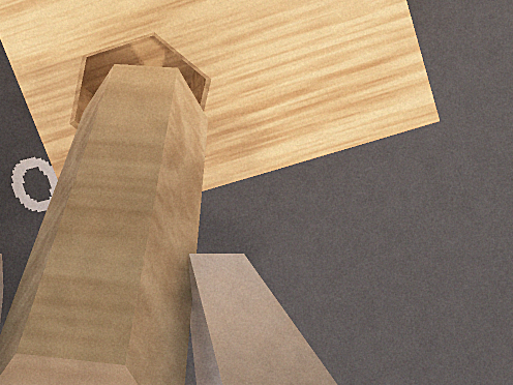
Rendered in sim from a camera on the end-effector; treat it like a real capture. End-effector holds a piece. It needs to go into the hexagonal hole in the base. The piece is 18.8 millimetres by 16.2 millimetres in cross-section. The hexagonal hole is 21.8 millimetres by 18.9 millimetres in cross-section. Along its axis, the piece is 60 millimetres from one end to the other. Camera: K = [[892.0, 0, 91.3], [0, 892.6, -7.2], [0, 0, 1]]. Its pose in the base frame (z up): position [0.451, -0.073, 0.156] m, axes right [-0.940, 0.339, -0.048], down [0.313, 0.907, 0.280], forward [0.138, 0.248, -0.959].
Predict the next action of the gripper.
Swing the piece's rear end 6.8° right and 3.4° closer to the camera, pivoting on its tip. Turn it 19.7° counterclockwise, as seen from its rear end. Then slide it straight in.
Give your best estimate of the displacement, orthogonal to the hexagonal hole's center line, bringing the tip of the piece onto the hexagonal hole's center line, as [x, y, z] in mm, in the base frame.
[0.9, 0.0, 0.0]
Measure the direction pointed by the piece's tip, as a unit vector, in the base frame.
[-0.13, -0.02, -0.99]
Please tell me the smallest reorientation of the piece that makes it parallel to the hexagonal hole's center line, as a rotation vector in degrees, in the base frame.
[1, -7, 0]
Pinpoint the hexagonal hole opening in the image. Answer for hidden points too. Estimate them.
(139, 101)
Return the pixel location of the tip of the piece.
(145, 115)
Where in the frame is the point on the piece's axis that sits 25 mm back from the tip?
(123, 209)
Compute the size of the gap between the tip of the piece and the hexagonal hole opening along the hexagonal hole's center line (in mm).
5.8
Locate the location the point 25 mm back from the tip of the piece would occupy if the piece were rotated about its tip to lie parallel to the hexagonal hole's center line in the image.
(147, 199)
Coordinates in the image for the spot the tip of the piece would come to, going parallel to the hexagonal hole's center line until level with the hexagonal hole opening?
(144, 100)
